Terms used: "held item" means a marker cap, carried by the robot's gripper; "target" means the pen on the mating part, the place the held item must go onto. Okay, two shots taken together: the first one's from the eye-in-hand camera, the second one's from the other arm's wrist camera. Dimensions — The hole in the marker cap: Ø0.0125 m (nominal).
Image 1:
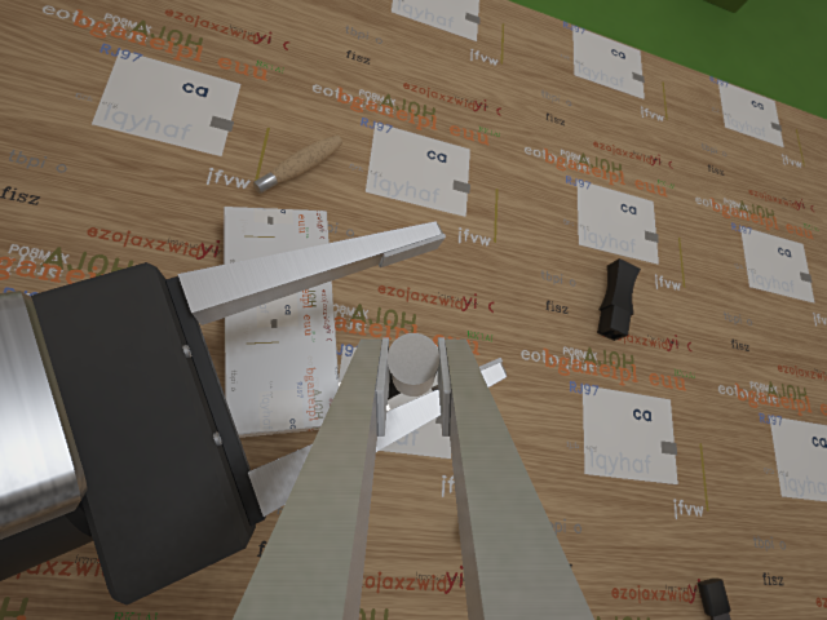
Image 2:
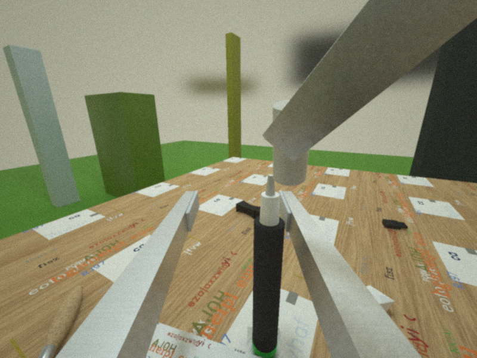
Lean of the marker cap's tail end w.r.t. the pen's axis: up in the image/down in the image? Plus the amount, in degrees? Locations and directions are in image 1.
down, 2.4°
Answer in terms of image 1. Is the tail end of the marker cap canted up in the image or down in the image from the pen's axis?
down
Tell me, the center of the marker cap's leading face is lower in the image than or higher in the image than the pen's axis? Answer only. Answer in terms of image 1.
lower
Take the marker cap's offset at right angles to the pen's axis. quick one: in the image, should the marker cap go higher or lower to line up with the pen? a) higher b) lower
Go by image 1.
a
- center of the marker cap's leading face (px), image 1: [413, 375]
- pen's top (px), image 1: [433, 348]
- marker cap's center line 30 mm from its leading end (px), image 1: [413, 360]
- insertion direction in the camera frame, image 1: [-0.30, 0.30, 0.91]
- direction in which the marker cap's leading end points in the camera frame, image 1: [0.00, 0.27, 0.96]
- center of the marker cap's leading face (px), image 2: [289, 176]
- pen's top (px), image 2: [271, 175]
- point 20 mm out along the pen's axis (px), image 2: [272, 136]
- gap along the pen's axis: 2.9 mm
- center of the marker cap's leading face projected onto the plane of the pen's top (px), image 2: [288, 182]
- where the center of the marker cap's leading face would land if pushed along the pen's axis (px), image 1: [411, 376]
